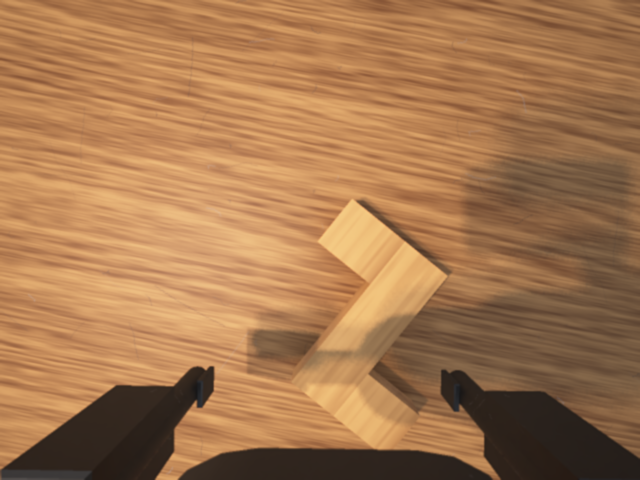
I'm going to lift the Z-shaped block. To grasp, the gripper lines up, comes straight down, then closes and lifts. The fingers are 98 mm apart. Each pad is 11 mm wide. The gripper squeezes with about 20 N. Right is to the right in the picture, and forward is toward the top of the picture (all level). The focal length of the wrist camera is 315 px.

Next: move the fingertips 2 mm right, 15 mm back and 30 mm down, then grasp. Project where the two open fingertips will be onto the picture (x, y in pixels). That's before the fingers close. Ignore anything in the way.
(238, 381) and (423, 384)

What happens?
It's held firmly, and lifts cleanly.

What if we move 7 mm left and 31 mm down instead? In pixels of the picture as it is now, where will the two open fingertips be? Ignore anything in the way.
(221, 352) and (406, 354)

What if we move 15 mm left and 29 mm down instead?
(204, 353) and (390, 355)
